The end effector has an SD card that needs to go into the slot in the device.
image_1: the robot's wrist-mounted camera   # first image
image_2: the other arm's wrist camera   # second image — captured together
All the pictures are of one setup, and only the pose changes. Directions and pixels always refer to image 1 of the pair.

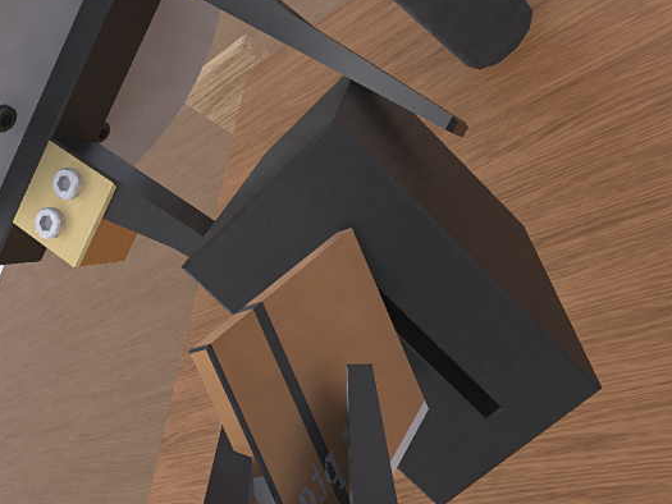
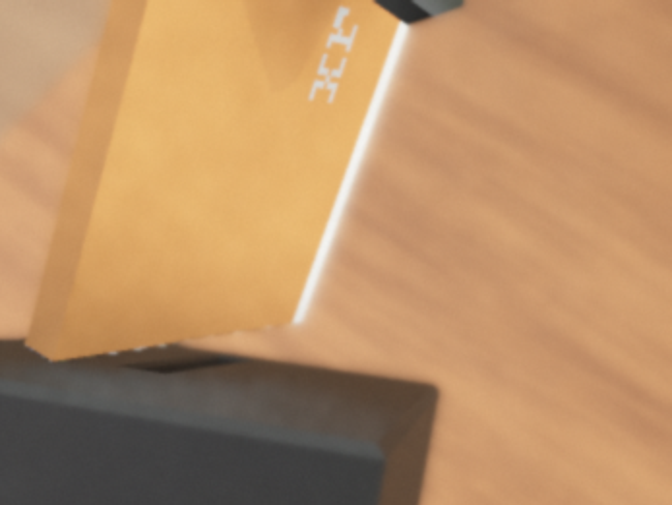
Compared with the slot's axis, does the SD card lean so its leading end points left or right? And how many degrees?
Right, 17.9°
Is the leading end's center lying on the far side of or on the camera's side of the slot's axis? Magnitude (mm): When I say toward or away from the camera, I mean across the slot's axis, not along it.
Camera's side, 4.8 mm
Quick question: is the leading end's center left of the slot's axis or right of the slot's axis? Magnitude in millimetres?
Left, 5.2 mm
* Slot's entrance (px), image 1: [426, 349]
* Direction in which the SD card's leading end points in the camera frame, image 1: [0.40, -0.27, 0.88]

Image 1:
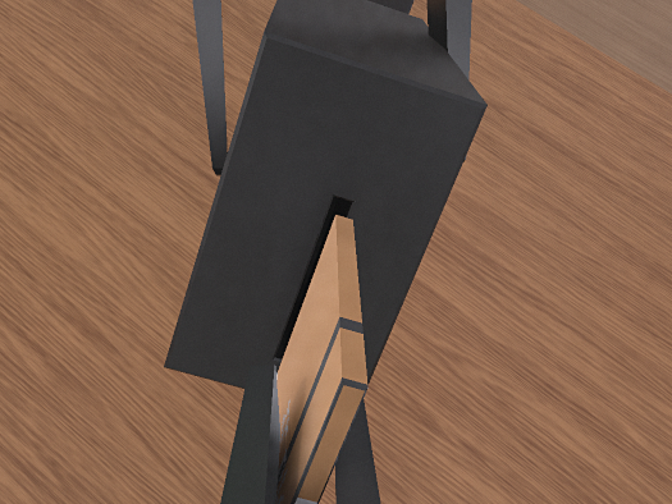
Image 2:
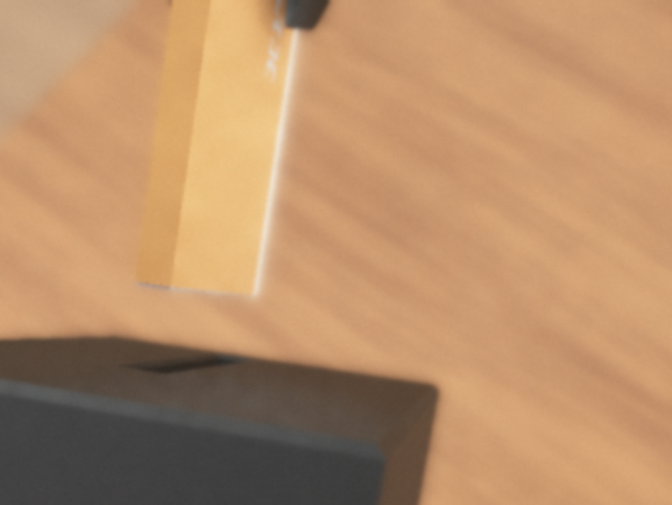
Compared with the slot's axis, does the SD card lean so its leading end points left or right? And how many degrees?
0.0°
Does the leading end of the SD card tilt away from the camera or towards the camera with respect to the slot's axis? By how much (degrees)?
0.0°
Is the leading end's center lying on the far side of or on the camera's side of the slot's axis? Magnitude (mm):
0.0 mm
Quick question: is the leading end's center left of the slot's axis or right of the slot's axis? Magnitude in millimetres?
Right, 0.1 mm
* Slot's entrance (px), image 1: [312, 284]
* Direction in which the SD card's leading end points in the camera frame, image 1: [0.00, -0.38, 0.93]

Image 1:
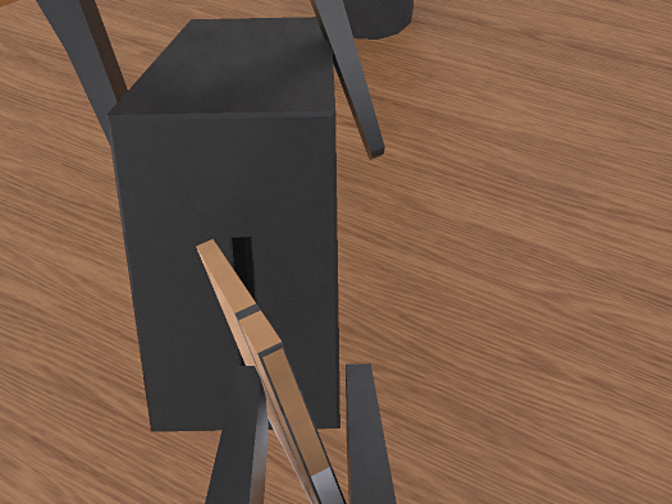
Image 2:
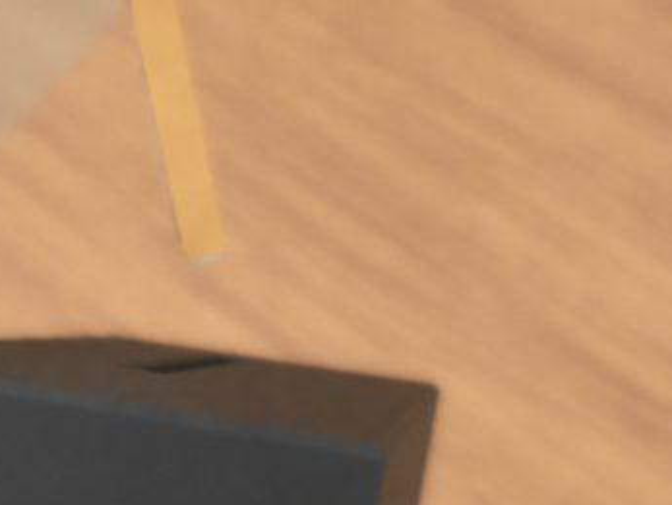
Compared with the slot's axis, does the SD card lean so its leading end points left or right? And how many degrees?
Left, 15.6°
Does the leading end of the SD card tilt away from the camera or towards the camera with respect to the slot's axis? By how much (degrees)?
Away, 14.2°
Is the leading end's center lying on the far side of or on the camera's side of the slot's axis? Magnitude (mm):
Camera's side, 3.5 mm
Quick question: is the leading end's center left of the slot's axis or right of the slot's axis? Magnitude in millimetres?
Left, 0.7 mm
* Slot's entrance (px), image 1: [247, 321]
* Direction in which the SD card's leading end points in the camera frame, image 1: [-0.31, -0.20, 0.93]

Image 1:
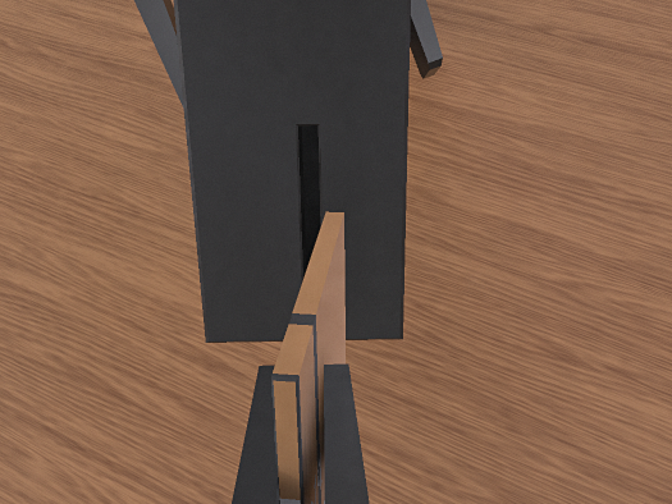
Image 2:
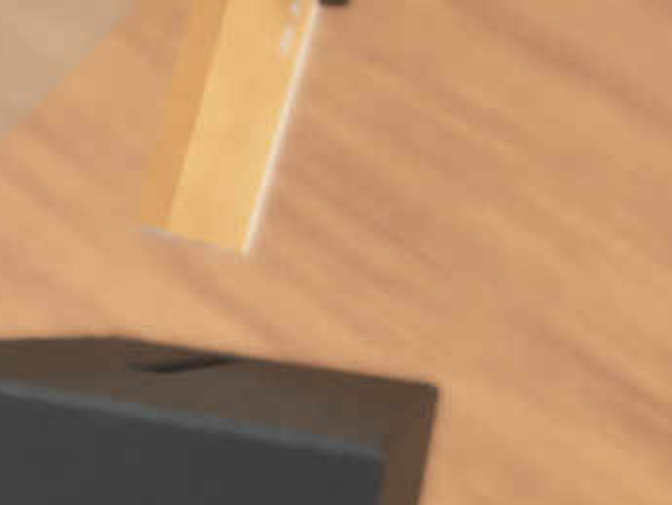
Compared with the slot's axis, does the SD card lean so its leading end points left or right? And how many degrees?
Right, 7.8°
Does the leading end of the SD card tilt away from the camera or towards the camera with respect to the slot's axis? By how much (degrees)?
Towards, 0.3°
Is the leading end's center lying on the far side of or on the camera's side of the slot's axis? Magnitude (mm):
Far side, 7.7 mm
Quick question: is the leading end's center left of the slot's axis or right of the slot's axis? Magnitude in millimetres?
Right, 3.2 mm
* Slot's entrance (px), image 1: [310, 218]
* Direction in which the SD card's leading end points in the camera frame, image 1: [0.13, -0.38, 0.92]

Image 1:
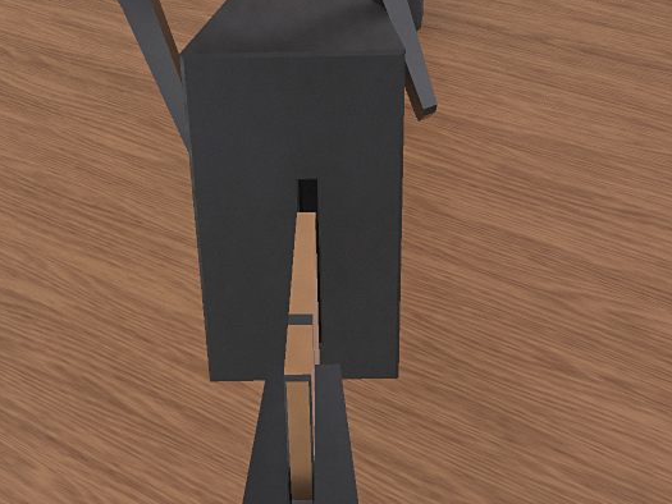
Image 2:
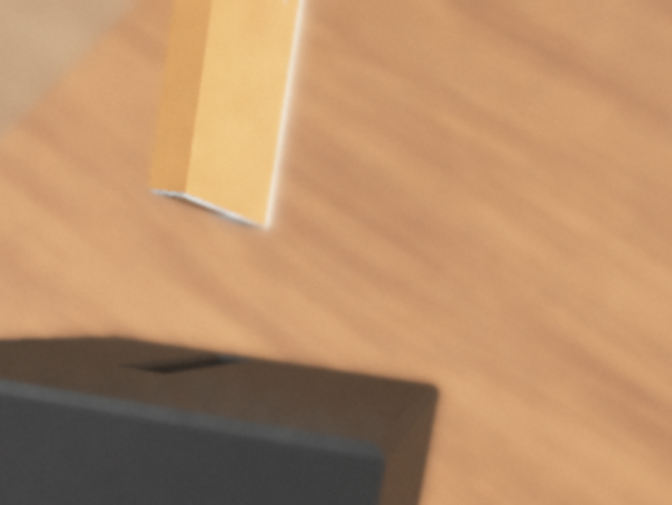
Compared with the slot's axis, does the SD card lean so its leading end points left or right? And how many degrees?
0.0°
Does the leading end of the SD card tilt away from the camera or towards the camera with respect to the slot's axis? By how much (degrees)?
0.0°
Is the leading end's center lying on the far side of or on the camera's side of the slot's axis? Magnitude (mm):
0.0 mm
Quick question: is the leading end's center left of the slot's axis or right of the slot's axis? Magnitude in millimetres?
0.0 mm
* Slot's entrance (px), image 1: [310, 266]
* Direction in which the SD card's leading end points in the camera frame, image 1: [0.00, -0.38, 0.93]

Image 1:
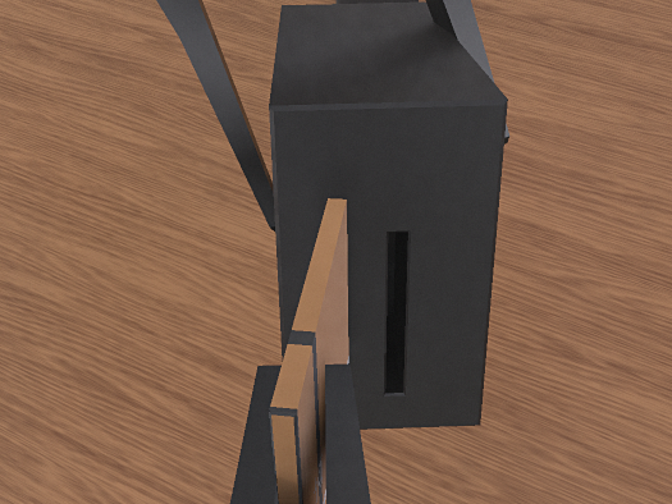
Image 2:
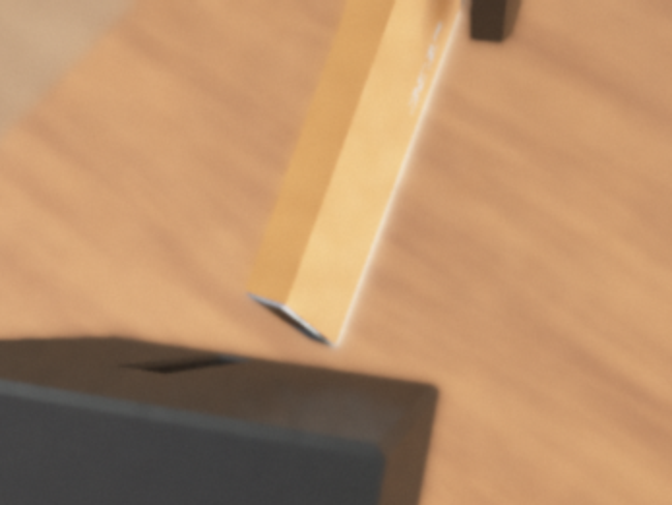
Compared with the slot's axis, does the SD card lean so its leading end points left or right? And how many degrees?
Right, 10.8°
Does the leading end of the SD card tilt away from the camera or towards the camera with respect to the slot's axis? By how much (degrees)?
Towards, 4.7°
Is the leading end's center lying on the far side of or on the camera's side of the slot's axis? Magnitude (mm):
Camera's side, 8.2 mm
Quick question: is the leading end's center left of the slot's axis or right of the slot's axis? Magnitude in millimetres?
Left, 6.3 mm
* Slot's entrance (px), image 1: [396, 318]
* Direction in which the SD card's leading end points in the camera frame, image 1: [0.14, -0.51, 0.85]
